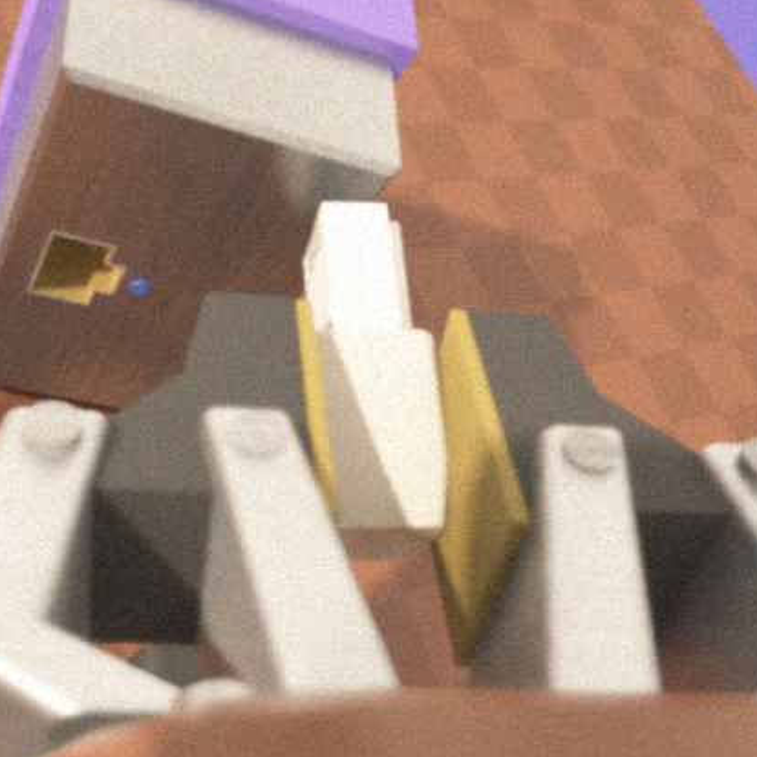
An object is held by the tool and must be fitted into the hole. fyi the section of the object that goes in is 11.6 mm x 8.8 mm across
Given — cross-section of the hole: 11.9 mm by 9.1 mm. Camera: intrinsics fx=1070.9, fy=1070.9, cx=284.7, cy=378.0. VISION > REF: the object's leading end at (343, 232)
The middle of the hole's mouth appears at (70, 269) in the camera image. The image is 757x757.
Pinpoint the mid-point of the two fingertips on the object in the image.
(363, 380)
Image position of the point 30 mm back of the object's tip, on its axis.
(369, 501)
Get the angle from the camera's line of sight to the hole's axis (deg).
53.9°
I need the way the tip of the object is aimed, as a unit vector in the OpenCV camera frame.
[-0.06, -0.92, 0.39]
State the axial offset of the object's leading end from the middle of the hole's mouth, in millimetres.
3.7 mm
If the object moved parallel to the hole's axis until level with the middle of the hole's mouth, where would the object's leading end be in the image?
(341, 205)
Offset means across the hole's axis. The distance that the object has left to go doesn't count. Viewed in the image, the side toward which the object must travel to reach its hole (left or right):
Left
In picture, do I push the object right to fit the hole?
No
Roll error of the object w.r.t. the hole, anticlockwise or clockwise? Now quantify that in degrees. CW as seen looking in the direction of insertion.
Anticlockwise, 16.0°
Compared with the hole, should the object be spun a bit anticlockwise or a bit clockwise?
clockwise
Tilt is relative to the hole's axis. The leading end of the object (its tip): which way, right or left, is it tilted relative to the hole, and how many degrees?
Left, 3.4°
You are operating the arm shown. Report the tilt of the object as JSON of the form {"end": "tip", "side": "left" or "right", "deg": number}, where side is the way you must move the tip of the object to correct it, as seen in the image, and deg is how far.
{"end": "tip", "side": "right", "deg": 3.4}
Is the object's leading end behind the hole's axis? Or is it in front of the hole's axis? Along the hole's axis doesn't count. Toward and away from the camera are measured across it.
In front
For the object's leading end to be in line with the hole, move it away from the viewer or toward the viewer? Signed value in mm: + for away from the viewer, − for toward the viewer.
13.7
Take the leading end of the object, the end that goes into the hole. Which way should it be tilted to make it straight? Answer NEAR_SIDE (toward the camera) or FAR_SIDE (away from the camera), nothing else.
FAR_SIDE
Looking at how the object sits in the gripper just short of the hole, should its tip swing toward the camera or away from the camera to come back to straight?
Its tip should swing 7.3° away from the camera.
